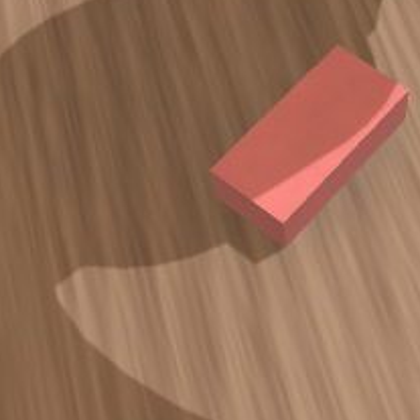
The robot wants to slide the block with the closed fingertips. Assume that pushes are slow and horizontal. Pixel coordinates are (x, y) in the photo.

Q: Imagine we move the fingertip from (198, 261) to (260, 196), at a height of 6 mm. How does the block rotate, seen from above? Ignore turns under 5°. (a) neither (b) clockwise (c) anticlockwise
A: a
